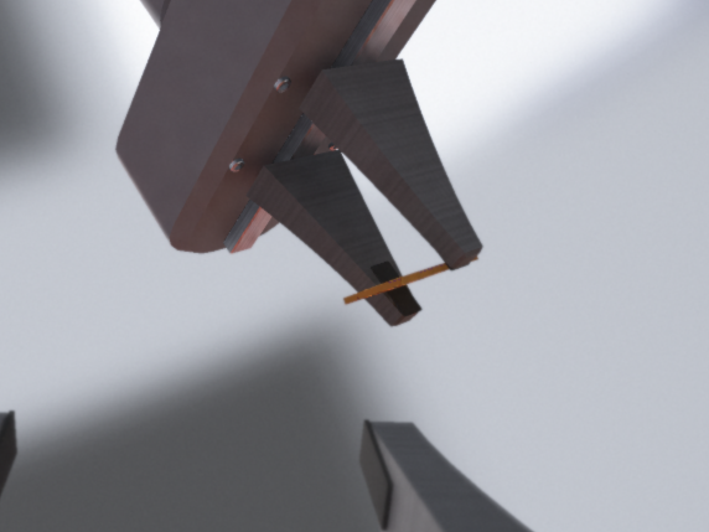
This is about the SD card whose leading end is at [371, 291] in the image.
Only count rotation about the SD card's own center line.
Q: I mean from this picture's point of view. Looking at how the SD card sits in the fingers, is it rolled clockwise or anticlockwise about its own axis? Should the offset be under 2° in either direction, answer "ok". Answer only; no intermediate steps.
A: clockwise
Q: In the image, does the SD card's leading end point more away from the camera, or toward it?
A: toward
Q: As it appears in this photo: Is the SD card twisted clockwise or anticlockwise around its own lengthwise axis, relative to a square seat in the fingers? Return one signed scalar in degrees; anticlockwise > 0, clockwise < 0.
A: -20
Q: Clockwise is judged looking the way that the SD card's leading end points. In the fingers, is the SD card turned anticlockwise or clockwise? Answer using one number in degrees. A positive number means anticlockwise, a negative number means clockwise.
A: 20
